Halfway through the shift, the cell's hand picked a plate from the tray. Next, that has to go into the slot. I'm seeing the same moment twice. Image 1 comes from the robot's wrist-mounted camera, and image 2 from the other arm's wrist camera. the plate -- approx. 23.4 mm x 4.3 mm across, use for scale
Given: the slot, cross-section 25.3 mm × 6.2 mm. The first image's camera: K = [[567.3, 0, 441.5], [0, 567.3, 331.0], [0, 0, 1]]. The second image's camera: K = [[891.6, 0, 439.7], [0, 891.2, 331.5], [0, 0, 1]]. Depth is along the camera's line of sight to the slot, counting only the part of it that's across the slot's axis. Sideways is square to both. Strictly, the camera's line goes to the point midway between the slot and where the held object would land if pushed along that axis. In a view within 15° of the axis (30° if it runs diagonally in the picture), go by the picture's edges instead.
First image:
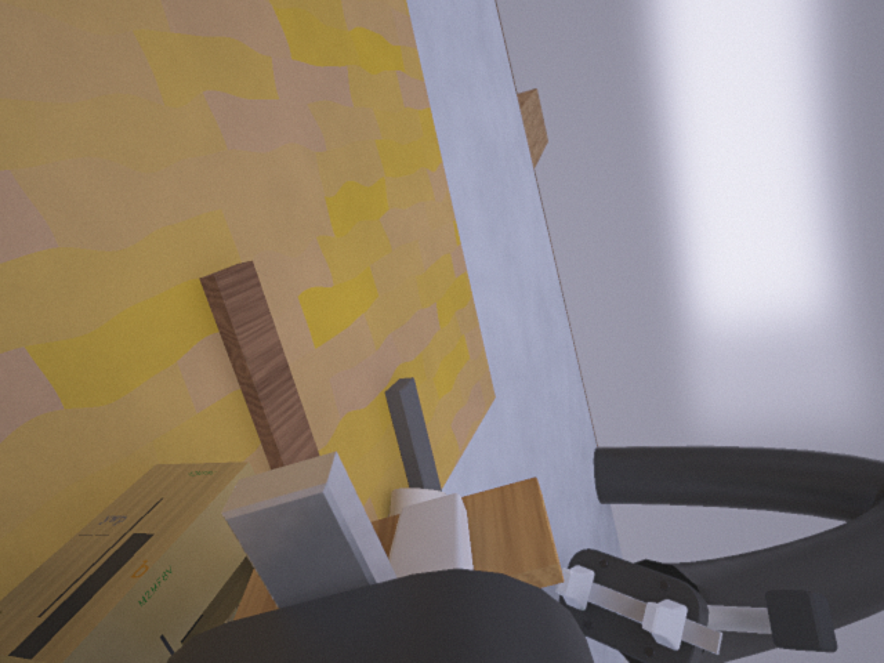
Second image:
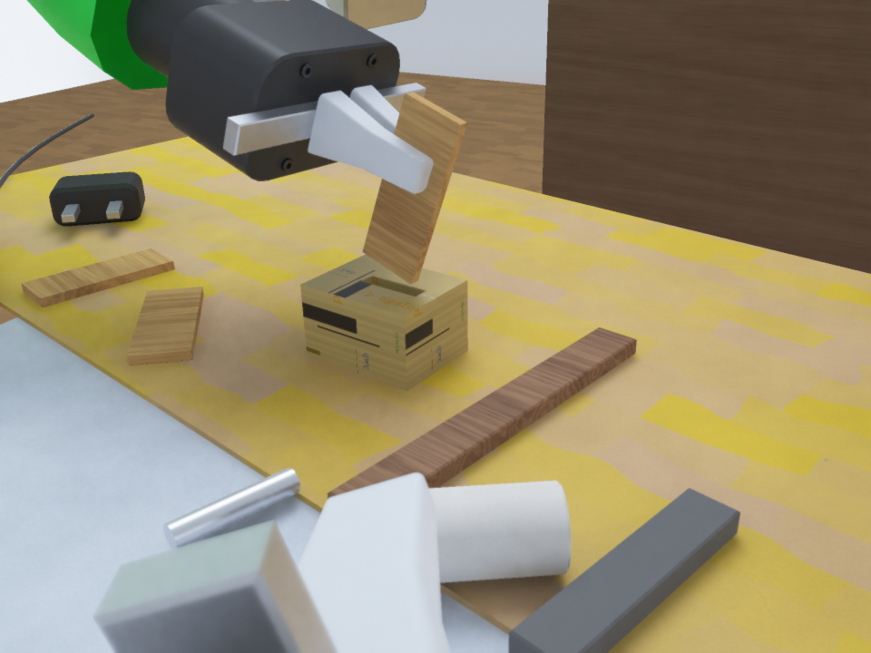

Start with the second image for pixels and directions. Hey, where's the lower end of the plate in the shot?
(389, 266)

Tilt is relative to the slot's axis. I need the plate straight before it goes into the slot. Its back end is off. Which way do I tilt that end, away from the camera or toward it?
Away from the camera.

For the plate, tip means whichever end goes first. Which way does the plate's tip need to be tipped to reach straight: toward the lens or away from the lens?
Toward the lens, by 10°.

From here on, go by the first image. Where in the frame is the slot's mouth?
(230, 596)

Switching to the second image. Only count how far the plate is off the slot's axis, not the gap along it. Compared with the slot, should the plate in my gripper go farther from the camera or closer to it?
It should go closer to the camera.

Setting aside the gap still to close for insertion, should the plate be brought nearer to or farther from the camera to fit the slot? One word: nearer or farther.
nearer

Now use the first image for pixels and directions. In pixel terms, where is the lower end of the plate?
(247, 603)

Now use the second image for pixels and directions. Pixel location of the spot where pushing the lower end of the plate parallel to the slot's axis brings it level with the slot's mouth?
(390, 283)

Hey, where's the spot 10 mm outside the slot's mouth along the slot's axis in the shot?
(391, 259)

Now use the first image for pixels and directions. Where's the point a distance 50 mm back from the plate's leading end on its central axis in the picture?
(487, 540)

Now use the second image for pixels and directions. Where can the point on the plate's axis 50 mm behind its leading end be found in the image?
(426, 141)

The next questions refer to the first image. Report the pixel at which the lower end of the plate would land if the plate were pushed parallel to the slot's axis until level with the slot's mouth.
(222, 601)

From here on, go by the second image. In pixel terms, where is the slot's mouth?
(392, 285)

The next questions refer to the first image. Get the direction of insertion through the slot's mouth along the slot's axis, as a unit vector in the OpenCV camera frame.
[-0.91, 0.11, 0.39]

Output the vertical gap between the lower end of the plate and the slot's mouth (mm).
6.6 mm

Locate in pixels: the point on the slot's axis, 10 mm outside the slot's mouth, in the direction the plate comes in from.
(268, 600)

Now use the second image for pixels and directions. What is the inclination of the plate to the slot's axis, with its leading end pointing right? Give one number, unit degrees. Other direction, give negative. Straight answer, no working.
-16

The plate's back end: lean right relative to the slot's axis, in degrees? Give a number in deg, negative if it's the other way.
16
